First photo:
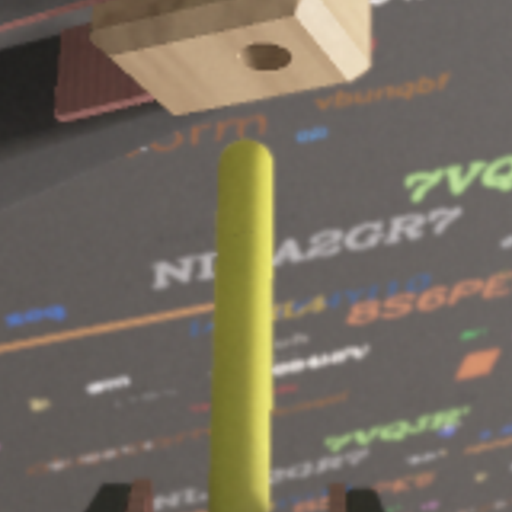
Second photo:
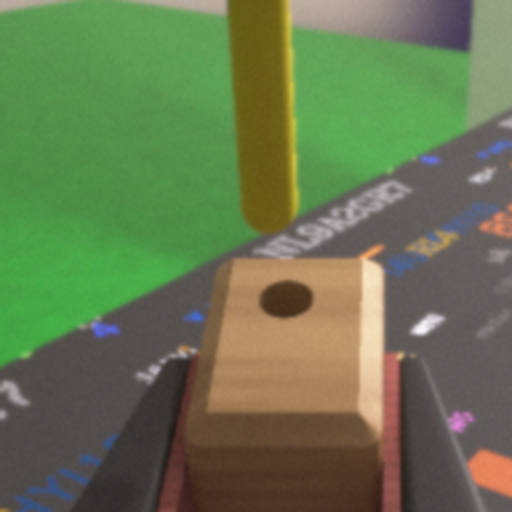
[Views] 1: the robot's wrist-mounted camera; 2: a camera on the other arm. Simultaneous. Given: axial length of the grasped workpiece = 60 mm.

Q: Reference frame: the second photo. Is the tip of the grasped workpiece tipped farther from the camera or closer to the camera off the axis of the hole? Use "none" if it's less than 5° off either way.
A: none
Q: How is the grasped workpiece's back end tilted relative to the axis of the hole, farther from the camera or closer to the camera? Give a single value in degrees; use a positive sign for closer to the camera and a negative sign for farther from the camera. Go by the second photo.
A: -1
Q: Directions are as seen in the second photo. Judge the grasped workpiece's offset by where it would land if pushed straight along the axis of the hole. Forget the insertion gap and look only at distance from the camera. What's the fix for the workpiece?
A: Move it away from the camera.
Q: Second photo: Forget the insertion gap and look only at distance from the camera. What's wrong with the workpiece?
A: Too close to the camera.
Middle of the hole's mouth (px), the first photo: (264, 57)
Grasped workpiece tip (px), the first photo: (245, 142)
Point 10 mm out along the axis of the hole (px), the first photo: (261, 134)
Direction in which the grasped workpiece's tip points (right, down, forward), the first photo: [-0.01, -0.91, 0.41]
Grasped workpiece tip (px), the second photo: (270, 227)
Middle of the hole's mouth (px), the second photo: (286, 298)
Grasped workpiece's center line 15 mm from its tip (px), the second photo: (263, 109)
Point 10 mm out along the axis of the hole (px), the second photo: (281, 230)
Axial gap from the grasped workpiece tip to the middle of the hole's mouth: 11 mm
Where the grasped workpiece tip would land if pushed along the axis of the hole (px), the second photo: (275, 307)
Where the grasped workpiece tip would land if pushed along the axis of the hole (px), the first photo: (250, 55)
